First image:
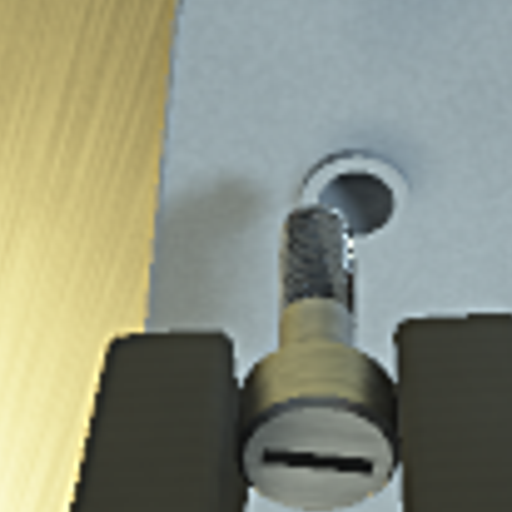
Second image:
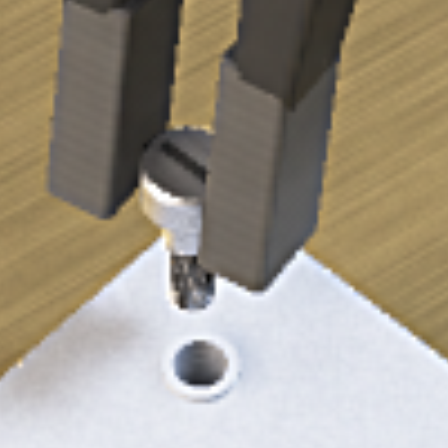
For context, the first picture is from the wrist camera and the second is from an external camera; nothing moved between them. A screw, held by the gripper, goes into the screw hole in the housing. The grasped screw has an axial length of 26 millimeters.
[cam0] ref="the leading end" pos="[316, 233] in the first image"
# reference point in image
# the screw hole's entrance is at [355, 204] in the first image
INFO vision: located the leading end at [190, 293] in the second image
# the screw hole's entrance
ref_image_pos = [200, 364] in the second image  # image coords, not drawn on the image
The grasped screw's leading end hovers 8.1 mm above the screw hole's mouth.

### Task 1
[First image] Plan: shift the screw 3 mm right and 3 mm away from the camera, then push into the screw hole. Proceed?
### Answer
Yes. It's already straight, so go ahead.

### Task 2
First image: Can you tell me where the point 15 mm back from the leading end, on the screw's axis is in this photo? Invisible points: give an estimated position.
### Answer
[317, 358]

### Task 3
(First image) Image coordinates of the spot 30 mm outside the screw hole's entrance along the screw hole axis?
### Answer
[366, 453]

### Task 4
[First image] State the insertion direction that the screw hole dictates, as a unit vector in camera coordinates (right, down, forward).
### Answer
[-0.01, -0.75, 0.66]

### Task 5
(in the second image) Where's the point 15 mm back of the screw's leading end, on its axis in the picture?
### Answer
[188, 217]

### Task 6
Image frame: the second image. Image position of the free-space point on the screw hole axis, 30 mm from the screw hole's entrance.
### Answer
[197, 213]

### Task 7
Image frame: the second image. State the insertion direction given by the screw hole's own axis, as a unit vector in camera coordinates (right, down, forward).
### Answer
[0.03, 0.73, 0.68]

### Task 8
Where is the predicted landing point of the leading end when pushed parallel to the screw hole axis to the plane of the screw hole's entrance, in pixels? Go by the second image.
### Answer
[191, 332]

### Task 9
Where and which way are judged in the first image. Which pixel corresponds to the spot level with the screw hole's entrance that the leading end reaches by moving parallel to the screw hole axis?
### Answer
[315, 174]

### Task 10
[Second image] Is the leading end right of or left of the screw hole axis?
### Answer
Left

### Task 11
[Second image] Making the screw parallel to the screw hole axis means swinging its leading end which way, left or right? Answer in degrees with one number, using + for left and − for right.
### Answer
0
